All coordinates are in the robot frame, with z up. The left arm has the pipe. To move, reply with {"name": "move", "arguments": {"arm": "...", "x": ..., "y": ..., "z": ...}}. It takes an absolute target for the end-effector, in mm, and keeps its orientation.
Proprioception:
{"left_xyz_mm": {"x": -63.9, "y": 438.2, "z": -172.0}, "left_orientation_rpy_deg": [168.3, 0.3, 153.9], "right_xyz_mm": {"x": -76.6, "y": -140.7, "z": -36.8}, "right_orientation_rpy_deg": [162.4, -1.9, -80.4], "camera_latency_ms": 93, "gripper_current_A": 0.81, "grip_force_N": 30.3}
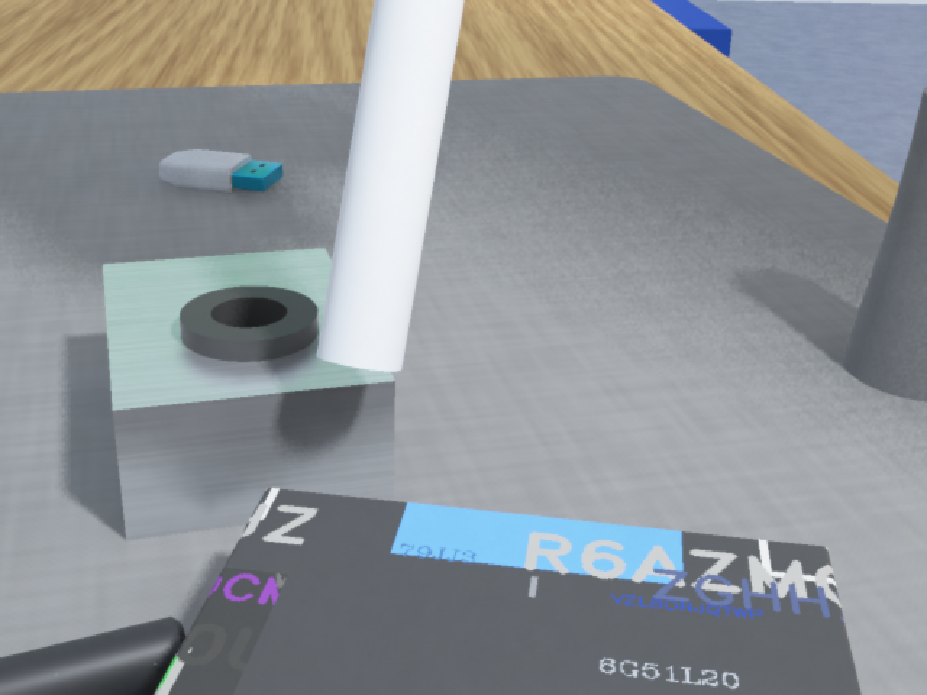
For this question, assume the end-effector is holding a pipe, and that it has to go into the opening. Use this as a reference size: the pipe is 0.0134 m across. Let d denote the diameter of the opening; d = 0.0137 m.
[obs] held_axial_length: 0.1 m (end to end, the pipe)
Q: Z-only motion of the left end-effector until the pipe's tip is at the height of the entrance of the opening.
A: {"name": "move", "arguments": {"arm": "left", "x": -63.9, "y": 438.2, "z": -177.4}}
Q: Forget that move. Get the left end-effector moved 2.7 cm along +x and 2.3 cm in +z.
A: {"name": "move", "arguments": {"arm": "left", "x": -36.9, "y": 438.2, "z": -149.0}}
